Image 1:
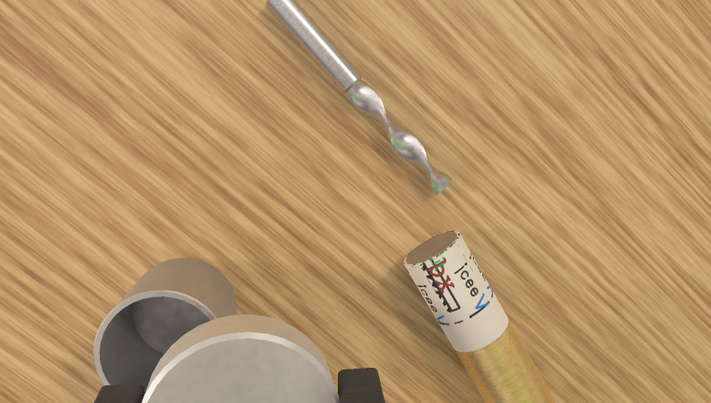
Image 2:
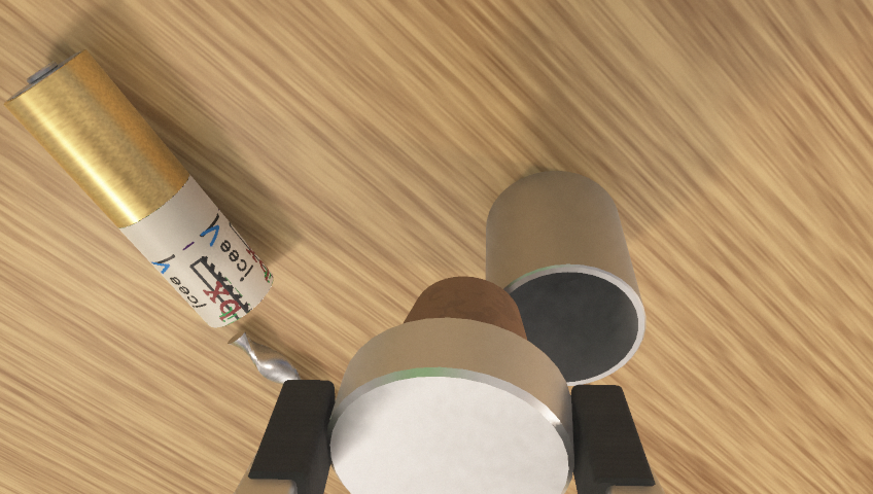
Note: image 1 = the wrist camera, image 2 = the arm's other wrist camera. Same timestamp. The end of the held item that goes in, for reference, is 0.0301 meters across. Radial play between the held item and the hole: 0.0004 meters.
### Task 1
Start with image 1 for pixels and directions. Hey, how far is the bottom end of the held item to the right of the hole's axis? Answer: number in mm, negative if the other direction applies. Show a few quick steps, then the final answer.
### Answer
Leading end at [242, 362], hole at [161, 353]
Gap along the axis ≈ 1.8 mm
Pushed straight in, it lands at [242, 359]
Its miss has a component of 79.8 px to the right
Scale that way ≈ 3.8 px/mm
Offset = 79.8 / 3.8 = 21.0 mm
Final answer: 21.0
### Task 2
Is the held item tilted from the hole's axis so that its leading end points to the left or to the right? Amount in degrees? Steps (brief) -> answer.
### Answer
Leading end at [242, 362]
20 mm back along its center line: [242, 394]
If it were straight, that would be at [237, 395]
The difference has a component of 4.6 px to the right
At about 4.28 px/mm, that's 4.6 / 4.28 = 1.1 mm
Its tail end leans asin(1.1 / 20) = 3° that way, so its leading end points to the left
Final answer: left, 3°
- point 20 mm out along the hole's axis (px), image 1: [144, 385]
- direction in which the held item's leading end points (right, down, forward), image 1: [-0.20, -0.13, 0.97]
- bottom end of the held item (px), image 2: [466, 319]
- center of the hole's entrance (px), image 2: [565, 330]
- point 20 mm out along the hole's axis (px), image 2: [573, 398]
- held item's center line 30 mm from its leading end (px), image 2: [452, 428]
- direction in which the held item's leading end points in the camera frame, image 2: [0.10, -0.56, 0.82]
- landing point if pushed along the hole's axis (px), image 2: [466, 314]
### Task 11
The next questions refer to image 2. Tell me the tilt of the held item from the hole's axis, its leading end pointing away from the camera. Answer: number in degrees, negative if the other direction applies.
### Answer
0
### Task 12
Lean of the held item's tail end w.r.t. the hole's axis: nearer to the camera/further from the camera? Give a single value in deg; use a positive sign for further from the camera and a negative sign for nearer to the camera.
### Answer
0
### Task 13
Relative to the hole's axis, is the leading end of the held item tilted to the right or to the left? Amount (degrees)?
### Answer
right, 3°
